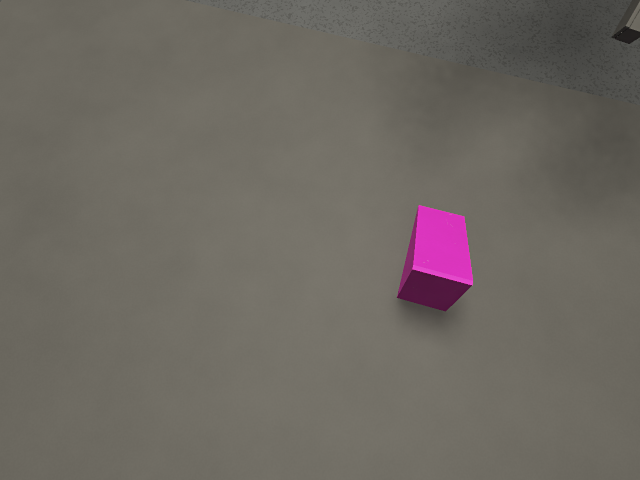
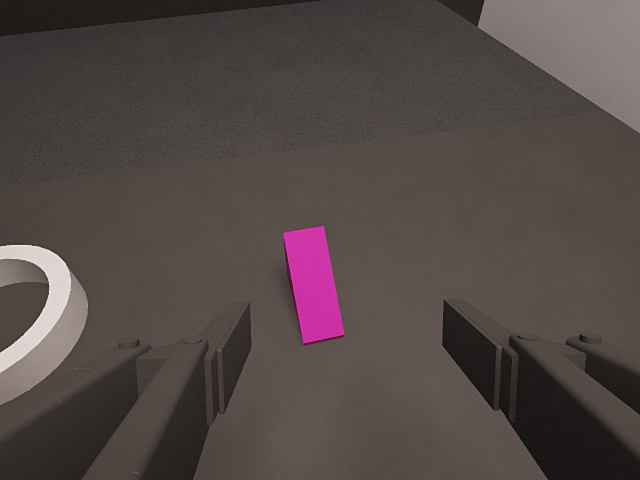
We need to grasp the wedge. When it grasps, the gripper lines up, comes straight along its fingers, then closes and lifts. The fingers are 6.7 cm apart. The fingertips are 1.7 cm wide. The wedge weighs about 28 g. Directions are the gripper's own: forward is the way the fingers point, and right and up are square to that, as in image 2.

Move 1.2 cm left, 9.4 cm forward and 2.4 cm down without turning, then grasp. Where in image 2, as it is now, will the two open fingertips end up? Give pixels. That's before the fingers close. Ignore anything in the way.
[257, 310] and [371, 309]

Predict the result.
A finger catches its edge, and pushes it aside.
